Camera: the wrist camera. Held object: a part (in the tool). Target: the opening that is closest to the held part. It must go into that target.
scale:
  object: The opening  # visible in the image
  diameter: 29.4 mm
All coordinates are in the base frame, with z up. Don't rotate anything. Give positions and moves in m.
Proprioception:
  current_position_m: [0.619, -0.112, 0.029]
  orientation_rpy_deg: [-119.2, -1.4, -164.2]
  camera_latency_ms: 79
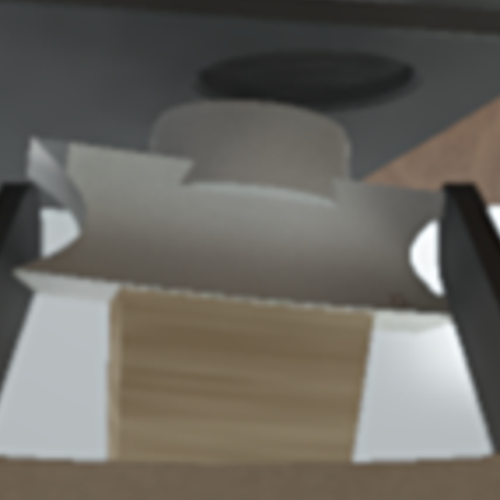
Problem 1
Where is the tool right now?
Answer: [0.619, -0.112, 0.029]
